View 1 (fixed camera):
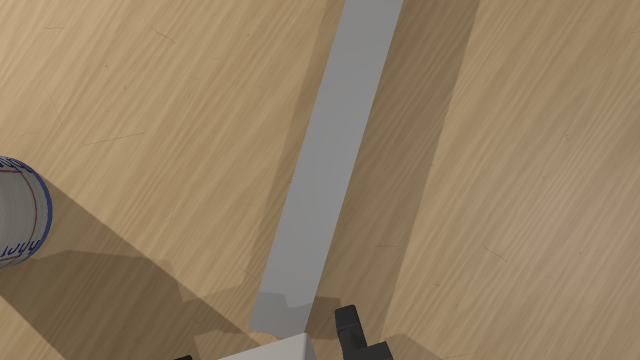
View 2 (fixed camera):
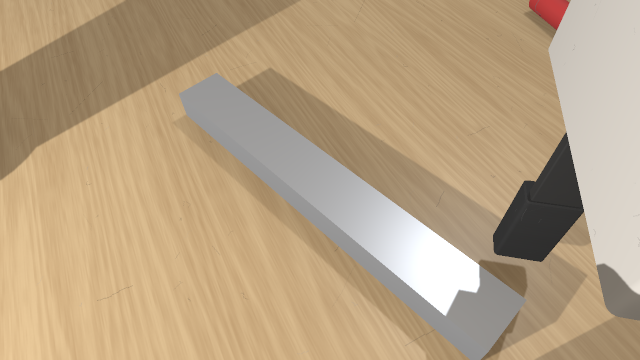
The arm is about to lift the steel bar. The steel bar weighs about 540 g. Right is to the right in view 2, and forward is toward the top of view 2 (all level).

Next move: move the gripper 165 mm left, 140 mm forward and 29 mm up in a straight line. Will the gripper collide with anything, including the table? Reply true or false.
false
